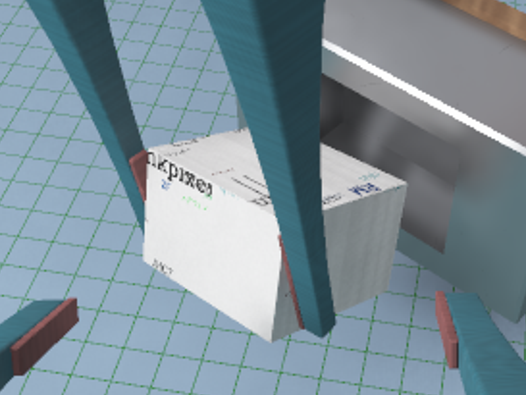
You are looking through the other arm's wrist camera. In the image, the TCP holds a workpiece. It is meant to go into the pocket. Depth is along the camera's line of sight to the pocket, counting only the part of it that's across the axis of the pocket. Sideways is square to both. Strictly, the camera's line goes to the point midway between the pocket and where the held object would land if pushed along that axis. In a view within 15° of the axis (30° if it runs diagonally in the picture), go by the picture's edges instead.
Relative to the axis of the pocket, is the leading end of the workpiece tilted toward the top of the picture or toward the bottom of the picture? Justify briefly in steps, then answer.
Leading end at (330, 204)
30 mm back along its center line: (227, 236)
If it were straight, that would be at (235, 285)
The difference has a component of 41.6 px toward the top of the picture
At about 4.99 px/mm, that's 41.6 / 4.99 = 8.3 mm
Its tail end leans asin(8.3 / 30) = 16° that way, so its leading end points toward the bottom of the picture
Answer: Down
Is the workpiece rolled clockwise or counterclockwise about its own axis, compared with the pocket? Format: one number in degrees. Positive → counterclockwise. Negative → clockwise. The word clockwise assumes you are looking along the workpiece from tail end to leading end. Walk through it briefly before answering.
Across its leading end, its midline runs from (322, 255) to (338, 150)
Matched to the pocket, that would run from (315, 250) to (345, 155)
So it's rolled about 10° counterclockwise
Answer: 10
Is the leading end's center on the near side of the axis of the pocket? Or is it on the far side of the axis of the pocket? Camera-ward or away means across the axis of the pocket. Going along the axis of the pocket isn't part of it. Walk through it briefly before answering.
Leading end at (330, 204), pocket at (368, 156)
Gap along the axis ≈ 12.9 mm
Pushed straight in, it lands at (366, 173)
Its miss has a component of 12.4 px to the far side
Scale that way ≈ 2.57 px/mm
Offset = 12.4 / 2.57 = 4.8 mm
Answer: Far side
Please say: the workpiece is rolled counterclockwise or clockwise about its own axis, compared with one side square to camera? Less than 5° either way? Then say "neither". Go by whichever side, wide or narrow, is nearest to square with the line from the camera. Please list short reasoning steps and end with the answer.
Across its leading end, its midline runs from (322, 255) to (338, 150)
Square to the camera, that would run from (347, 259) to (312, 149)
So it's rolled about 35° clockwise
Answer: Clockwise
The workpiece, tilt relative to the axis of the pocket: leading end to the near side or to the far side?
Far side
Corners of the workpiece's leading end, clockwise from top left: (275, 121), (407, 183), (387, 290), (263, 222)
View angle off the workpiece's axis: 45°
